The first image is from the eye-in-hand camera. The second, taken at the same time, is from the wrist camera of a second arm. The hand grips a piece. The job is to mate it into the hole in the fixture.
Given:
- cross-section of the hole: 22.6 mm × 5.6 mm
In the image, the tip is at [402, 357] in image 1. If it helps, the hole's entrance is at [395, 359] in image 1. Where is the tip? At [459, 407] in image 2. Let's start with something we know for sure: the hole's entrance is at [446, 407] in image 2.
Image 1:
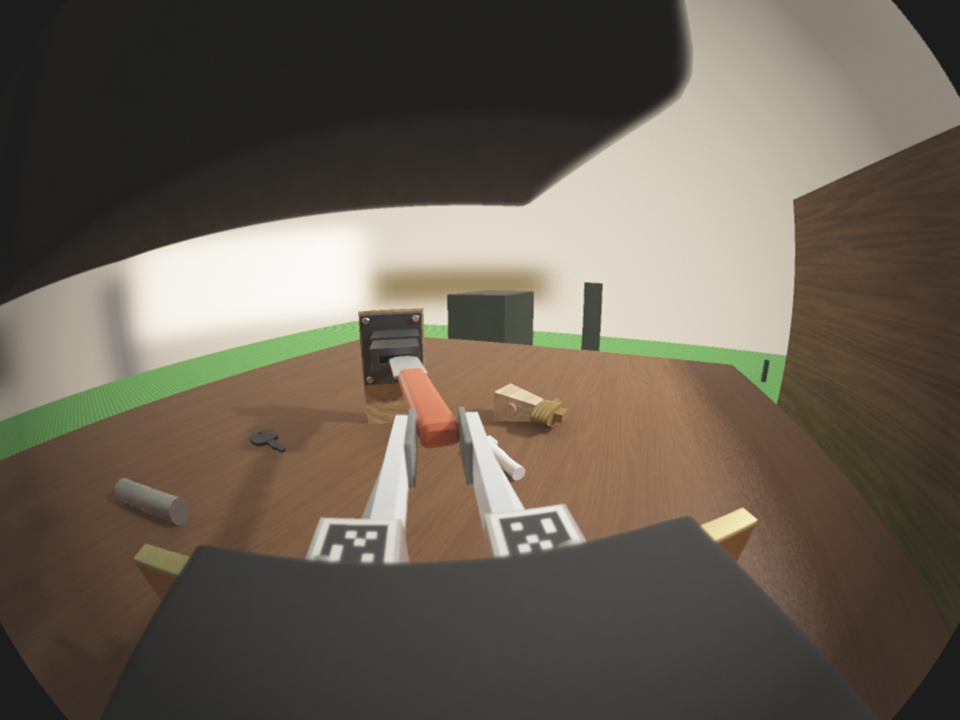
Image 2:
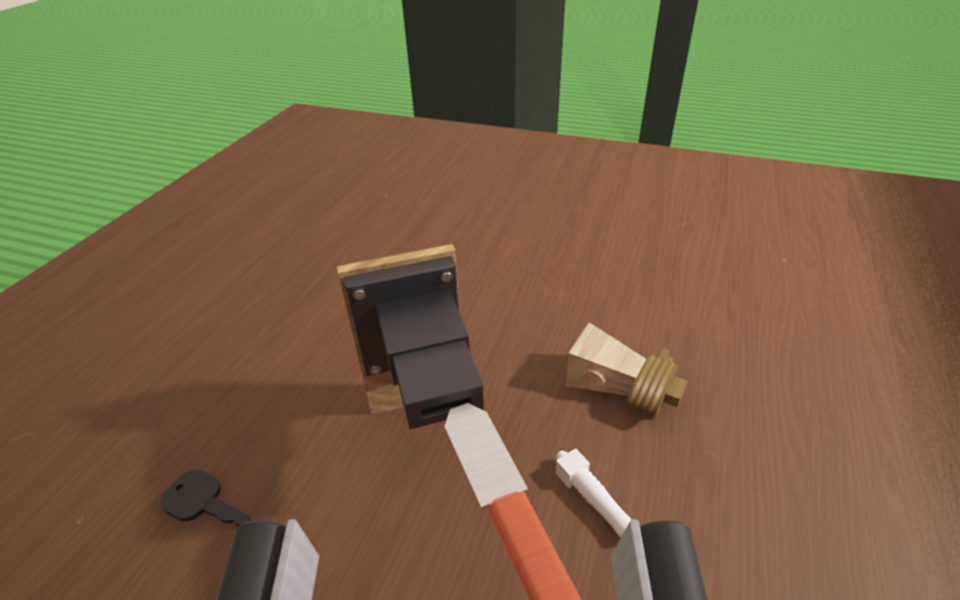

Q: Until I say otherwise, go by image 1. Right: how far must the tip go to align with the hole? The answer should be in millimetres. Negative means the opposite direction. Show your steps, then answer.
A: Tip at [402, 357], hole at [395, 359]
Gap along the axis ≈ 2.9 mm
Pushed straight in, it lands at [402, 356]
Its miss has a component of 7.5 px right
Scale that way ≈ 1.43 px/mm
Offset = 7.5 / 1.43 = 5.2 mm
Final answer: -5.2
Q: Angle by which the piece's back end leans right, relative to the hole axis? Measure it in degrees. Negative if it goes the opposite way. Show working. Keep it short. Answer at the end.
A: Tip at [402, 357]
50 mm back along its center line: [411, 376]
If it were straight, that would be at [402, 378]
The difference has a component of 9.0 px right
At about 1.82 px/mm, that's 9.0 / 1.82 = 4.9 mm
Its back end leans asin(4.9 / 50) = 6° that way, so its tip points left
Final answer: 6
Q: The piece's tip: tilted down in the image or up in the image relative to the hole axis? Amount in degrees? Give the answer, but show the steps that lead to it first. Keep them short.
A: Tip at [402, 357]
50 mm back along its center line: [411, 376]
If it were straight, that would be at [402, 378]
The difference has a component of 0.6 px up in the image
At about 1.76 px/mm, that's 0.6 / 1.76 = 0.3 mm
Its back end leans asin(0.3 / 50) = 0° that way
Final answer: 0°
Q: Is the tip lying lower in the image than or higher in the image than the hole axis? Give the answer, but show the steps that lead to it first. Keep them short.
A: Tip at [402, 357], hole at [395, 359]
Gap along the axis ≈ 2.9 mm
Pushed straight in, it lands at [402, 356]
Its miss has a component of 2.8 px up in the image
Scale that way ≈ 1.41 px/mm
Offset = 2.8 / 1.41 = 2.0 mm
Final answer: Higher
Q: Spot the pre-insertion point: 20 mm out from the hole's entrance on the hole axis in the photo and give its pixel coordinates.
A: [394, 366]
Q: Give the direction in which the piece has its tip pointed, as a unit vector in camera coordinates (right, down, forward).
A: [-0.32, -0.22, 0.92]
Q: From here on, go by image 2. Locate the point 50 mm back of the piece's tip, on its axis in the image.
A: [507, 503]
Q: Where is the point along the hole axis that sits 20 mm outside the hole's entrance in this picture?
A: [458, 444]
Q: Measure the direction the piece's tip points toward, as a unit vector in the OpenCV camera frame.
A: [-0.38, -0.58, 0.72]
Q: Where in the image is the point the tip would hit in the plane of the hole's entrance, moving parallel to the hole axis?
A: [457, 402]
